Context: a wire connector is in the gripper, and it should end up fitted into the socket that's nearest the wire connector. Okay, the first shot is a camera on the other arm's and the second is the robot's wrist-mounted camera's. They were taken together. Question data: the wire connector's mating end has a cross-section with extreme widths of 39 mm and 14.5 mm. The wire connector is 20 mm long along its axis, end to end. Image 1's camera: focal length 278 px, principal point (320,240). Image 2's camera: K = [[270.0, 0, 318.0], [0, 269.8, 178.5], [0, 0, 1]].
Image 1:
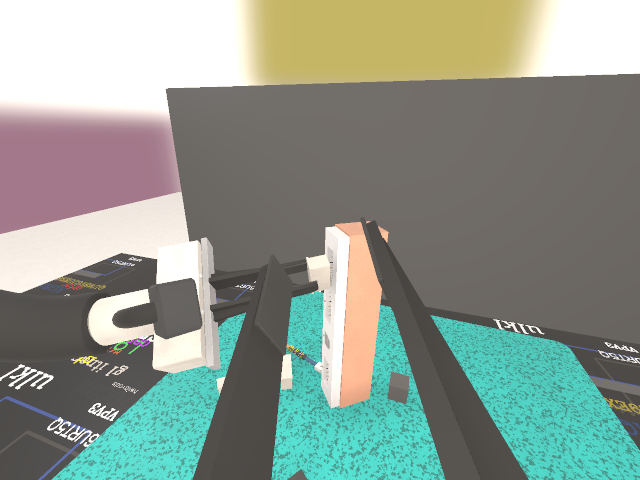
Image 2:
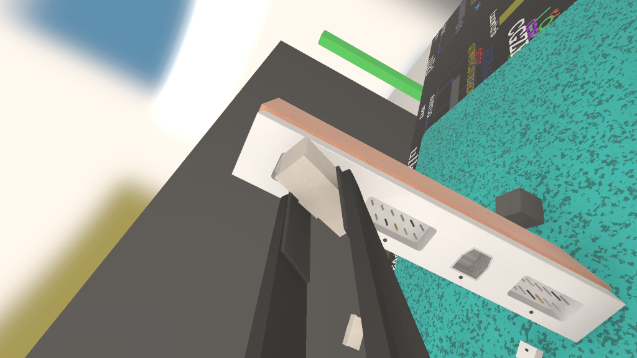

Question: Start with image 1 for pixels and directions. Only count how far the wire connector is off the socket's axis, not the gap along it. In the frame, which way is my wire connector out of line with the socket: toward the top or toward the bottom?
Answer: bottom

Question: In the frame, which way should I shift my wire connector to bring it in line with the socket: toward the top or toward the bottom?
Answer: top

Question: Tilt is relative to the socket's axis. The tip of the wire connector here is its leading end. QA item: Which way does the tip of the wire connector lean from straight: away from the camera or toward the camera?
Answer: The tip leans 11° toward the camera.

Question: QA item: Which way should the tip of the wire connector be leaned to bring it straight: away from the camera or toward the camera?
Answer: The tip should be leaned 11° away from the camera.

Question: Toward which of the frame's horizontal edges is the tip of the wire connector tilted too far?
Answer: Toward the top edge

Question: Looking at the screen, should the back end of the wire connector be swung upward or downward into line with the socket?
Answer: upward

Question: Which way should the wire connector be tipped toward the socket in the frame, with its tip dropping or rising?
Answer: dropping

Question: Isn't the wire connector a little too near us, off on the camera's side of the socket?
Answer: Yes
